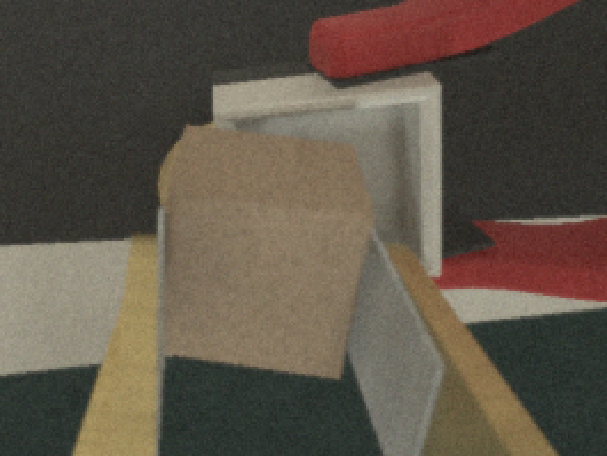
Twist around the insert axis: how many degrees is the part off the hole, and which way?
12.7°, clockwise
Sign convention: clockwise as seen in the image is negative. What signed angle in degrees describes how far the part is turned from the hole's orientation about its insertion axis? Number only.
-12.7
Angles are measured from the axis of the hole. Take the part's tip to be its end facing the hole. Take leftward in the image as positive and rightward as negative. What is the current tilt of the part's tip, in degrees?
-3.6°
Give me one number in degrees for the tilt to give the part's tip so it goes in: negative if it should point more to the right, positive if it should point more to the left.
+3.6°
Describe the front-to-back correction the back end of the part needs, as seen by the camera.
Leaning away from the camera
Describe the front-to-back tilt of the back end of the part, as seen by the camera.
Leaning toward the camera
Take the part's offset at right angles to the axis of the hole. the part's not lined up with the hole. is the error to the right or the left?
to the left
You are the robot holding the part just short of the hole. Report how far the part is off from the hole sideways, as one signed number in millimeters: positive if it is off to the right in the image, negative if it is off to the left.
-13.4 mm
